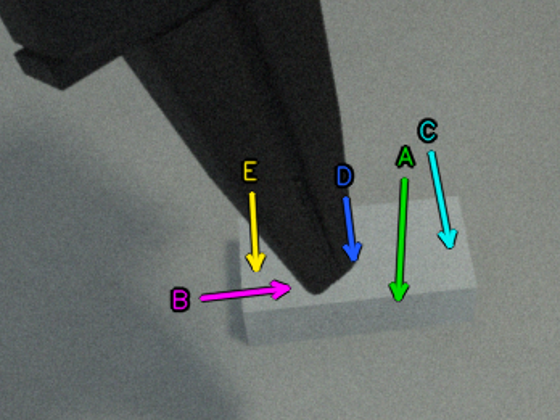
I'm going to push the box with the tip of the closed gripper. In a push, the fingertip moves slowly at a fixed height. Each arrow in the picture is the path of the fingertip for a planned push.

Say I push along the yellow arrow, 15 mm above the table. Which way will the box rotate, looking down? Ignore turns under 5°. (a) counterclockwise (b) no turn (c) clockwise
a
